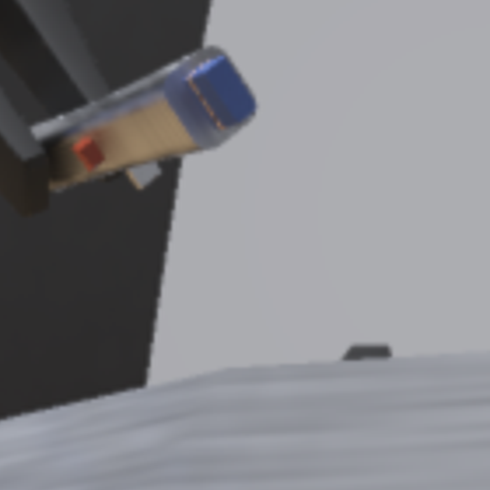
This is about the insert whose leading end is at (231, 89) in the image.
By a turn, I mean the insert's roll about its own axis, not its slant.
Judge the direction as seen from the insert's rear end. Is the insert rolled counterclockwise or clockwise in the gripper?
clockwise
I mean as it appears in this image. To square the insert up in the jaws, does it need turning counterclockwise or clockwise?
clockwise
